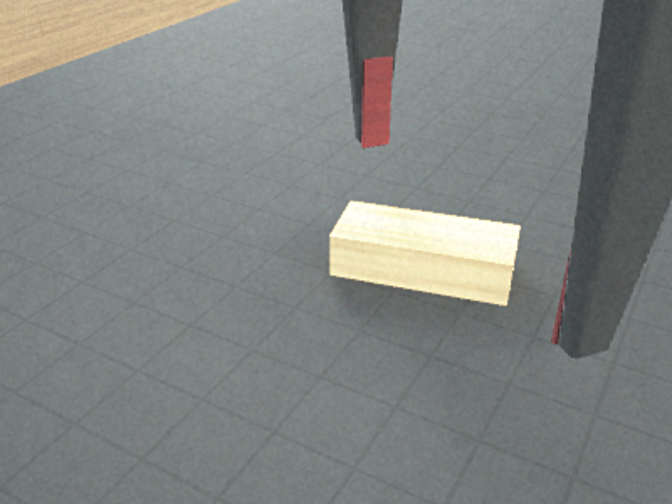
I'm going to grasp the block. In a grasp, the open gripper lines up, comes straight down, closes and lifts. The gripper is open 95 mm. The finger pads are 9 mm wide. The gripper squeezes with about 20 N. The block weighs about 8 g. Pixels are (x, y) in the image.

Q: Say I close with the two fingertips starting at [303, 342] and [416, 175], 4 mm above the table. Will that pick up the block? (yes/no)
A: yes
